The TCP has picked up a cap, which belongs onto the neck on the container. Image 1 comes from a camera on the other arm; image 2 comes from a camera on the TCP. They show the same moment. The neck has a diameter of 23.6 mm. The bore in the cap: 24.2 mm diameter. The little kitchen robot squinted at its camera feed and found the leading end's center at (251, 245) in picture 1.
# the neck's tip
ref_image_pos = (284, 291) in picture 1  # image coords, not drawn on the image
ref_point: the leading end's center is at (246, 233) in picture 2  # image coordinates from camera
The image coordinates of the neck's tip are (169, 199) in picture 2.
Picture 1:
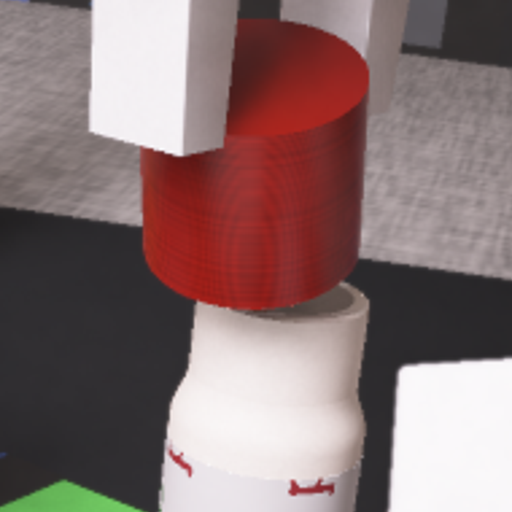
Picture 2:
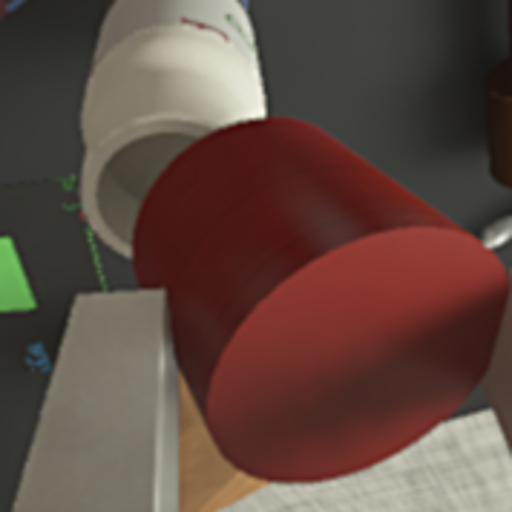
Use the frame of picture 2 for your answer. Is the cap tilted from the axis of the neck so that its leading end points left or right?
Left
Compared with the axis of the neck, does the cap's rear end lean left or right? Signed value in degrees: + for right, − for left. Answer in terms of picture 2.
19.0
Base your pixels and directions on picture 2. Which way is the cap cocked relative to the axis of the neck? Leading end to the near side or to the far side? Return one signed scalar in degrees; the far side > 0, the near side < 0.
7.2
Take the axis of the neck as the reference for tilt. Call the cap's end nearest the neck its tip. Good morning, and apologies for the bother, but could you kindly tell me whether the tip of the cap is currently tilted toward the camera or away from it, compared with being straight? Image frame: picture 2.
Away
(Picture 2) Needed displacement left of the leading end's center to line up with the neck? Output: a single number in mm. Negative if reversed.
9.3
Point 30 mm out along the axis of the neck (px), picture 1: (312, 74)
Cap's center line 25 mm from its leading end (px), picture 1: (253, 79)
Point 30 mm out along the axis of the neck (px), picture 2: (162, 381)
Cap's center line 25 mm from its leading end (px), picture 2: (358, 368)
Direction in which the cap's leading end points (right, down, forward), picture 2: [-0.26, -0.56, 0.79]
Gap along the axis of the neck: 8.1 mm
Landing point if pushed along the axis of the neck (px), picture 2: (242, 194)
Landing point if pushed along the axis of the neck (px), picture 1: (244, 303)
